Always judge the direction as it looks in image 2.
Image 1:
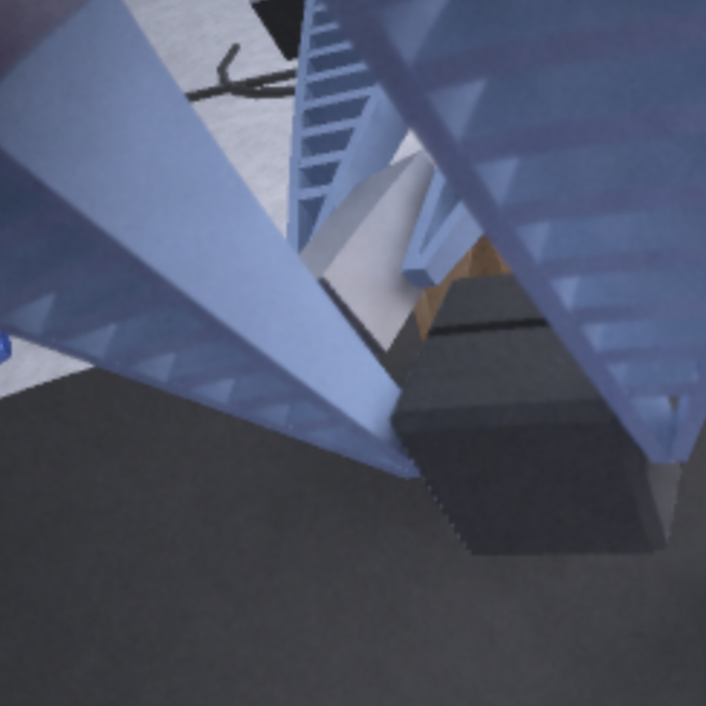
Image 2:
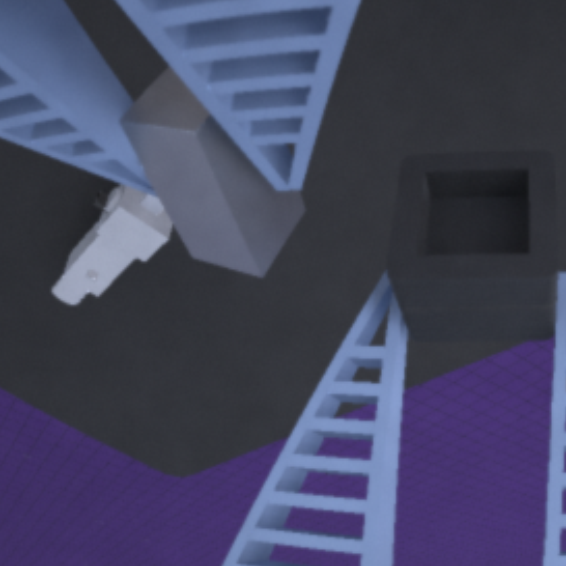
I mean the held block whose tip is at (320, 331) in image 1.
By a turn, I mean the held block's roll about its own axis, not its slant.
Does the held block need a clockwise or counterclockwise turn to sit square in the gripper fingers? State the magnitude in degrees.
17.7 degrees counterclockwise

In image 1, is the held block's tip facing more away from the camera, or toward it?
toward
